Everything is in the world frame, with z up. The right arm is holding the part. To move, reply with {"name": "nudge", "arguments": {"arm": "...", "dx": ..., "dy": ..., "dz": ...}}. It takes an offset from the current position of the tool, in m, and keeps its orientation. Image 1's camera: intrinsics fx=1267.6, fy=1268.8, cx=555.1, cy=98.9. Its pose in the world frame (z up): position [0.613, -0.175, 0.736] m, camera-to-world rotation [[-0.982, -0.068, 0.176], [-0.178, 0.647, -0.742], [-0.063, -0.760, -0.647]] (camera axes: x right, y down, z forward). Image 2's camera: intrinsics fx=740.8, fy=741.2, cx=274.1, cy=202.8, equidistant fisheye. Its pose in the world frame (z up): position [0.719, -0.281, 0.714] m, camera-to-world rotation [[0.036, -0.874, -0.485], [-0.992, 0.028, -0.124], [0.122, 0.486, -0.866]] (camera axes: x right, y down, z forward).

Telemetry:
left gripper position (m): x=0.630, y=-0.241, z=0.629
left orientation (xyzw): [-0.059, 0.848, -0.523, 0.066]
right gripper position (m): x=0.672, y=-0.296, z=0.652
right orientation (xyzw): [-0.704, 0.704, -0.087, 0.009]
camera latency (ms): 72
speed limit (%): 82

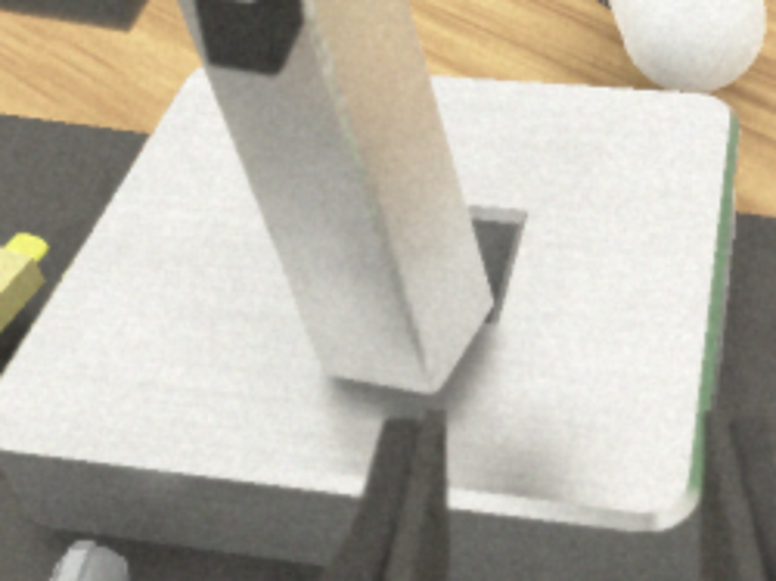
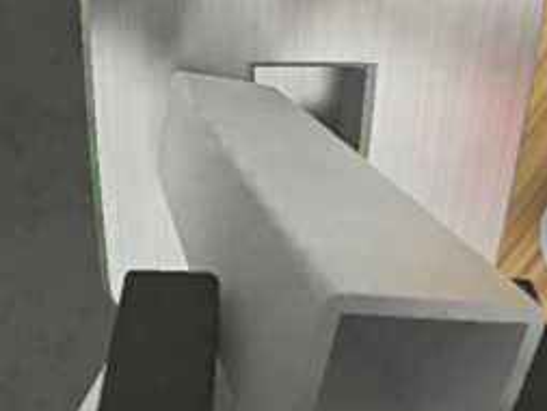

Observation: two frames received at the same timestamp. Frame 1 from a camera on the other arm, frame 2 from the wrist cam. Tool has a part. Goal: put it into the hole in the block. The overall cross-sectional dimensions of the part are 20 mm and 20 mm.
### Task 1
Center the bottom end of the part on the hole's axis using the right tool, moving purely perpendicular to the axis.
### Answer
{"name": "nudge", "arguments": {"arm": "right", "dx": 0.000, "dy": -0.018, "dz": 0.000}}

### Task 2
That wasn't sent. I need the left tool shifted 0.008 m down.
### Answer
{"name": "nudge", "arguments": {"arm": "left", "dx": 0.000, "dy": 0.000, "dz": -0.008}}

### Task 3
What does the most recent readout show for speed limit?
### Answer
82%
